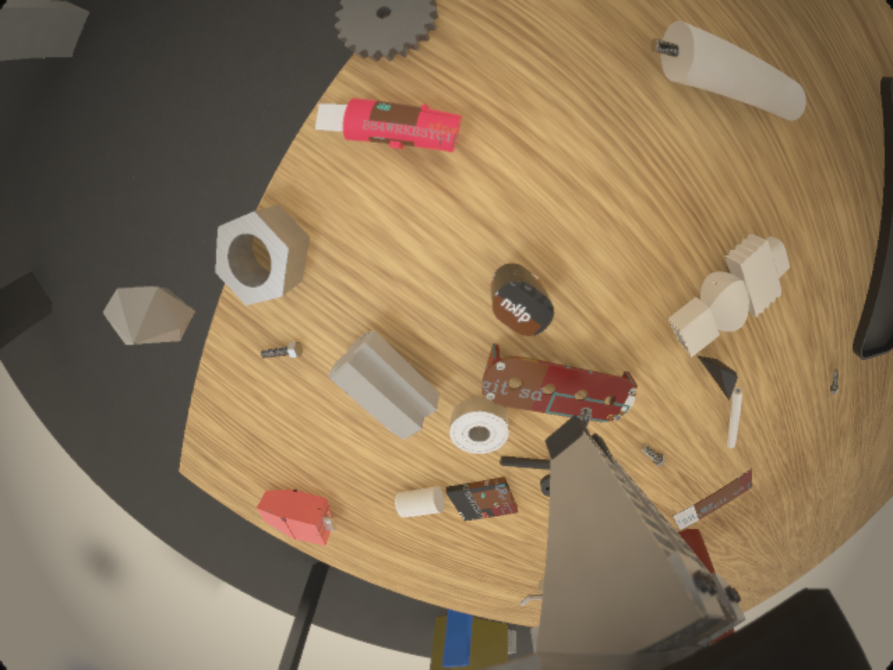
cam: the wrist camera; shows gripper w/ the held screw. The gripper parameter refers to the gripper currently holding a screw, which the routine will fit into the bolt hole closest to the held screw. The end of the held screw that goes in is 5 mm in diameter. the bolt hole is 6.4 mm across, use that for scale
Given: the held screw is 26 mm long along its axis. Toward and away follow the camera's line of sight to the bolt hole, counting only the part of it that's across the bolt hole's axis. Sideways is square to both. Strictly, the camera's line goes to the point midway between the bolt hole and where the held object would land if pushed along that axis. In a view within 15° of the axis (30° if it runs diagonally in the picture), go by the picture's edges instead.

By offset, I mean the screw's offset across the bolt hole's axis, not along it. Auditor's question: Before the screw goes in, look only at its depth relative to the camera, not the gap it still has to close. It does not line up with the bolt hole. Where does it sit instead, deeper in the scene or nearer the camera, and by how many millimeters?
Nearer the camera, 1.5 mm
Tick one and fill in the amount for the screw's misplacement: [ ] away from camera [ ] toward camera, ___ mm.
Toward camera, 1.5 mm
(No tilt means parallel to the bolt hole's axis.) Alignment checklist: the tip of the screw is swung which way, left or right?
right
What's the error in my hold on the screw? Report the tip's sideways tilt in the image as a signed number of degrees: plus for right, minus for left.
28°
